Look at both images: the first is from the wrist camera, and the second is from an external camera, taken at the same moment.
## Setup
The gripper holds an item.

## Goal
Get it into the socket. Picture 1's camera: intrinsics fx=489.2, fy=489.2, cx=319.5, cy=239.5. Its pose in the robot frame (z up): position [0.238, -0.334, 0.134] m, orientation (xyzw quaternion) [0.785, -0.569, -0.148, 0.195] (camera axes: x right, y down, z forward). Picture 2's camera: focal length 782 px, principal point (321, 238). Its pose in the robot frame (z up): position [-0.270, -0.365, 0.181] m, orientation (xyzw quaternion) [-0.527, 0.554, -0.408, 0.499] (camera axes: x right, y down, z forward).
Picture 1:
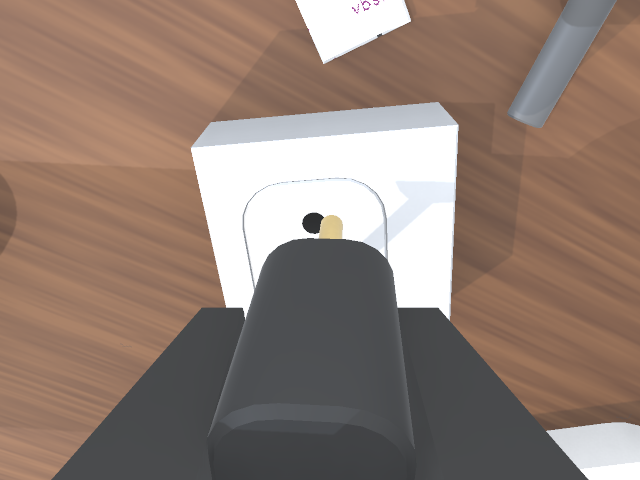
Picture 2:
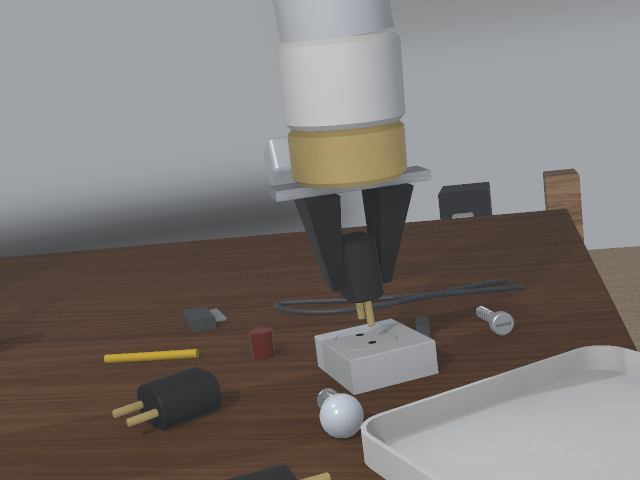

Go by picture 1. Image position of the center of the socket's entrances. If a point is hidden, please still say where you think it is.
(318, 260)
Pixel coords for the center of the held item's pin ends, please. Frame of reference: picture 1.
(331, 264)
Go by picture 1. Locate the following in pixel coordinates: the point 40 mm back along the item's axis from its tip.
(318, 420)
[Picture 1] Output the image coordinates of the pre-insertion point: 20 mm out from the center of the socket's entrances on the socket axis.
(316, 314)
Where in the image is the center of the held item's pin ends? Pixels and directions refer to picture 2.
(366, 322)
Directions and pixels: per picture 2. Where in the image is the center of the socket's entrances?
(366, 338)
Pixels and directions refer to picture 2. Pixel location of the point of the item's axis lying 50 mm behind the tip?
(352, 242)
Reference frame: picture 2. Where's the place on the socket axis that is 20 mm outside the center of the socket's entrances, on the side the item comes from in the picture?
(362, 306)
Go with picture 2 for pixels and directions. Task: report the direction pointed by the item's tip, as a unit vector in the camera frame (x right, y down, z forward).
[0.17, 0.97, 0.19]
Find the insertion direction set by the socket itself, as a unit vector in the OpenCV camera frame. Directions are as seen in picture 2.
[0.12, 0.98, 0.17]
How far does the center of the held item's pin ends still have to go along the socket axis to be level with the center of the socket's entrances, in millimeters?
9 mm
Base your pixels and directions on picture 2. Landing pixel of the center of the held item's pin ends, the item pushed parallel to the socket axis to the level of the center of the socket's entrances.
(368, 335)
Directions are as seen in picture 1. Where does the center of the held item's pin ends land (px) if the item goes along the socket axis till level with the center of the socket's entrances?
(330, 244)
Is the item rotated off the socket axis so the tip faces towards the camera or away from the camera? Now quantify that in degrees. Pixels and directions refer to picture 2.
Away, 1°
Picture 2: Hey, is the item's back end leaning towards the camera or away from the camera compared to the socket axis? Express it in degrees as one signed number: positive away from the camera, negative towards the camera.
-1
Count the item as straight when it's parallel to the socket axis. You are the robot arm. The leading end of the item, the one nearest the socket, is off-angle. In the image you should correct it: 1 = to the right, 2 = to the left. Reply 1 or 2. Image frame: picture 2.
2
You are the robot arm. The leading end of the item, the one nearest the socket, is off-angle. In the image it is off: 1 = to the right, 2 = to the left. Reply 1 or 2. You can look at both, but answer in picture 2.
1
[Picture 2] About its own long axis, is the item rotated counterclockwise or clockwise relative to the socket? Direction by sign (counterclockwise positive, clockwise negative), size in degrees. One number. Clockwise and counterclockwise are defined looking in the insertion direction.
-5
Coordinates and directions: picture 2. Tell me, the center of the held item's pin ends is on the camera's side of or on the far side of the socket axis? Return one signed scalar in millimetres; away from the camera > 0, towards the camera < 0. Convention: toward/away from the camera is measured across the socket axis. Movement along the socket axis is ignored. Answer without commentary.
5
